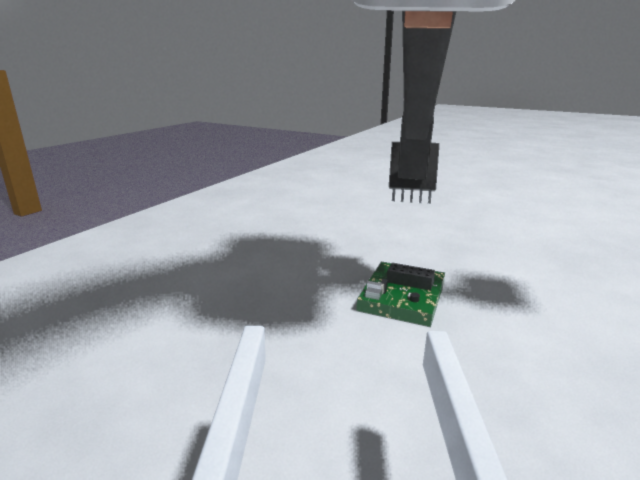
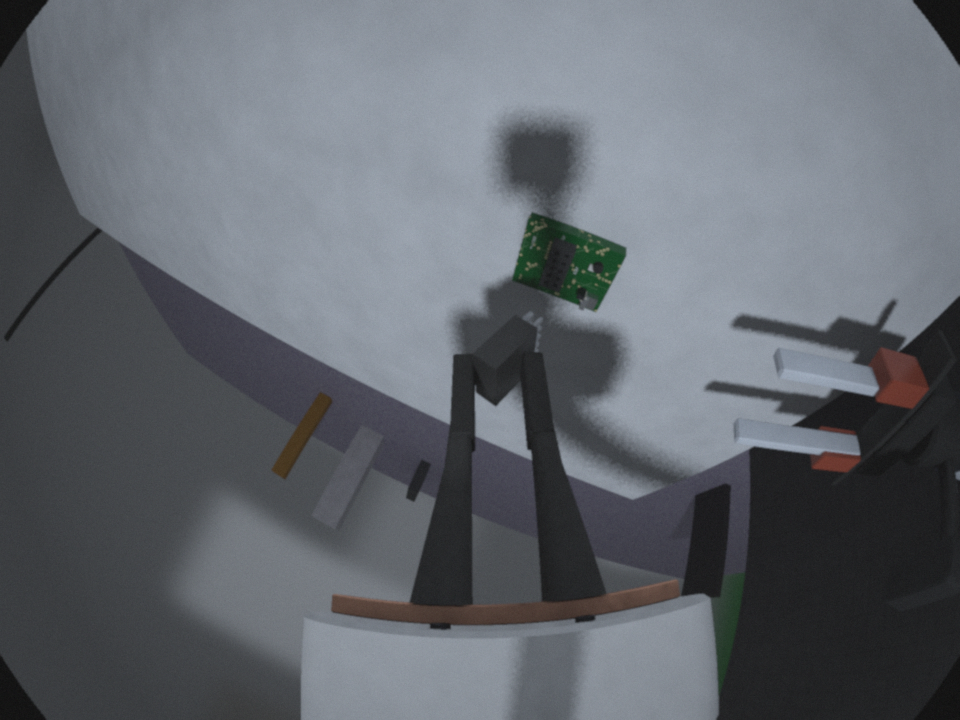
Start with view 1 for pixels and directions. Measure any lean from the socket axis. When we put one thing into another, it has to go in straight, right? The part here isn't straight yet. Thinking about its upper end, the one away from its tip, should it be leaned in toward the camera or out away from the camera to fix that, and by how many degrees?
In toward the camera, 21 degrees.

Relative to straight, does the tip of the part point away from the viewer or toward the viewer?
toward

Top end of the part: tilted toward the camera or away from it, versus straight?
Away

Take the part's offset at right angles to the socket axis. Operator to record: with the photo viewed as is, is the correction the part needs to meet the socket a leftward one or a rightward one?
Rightward
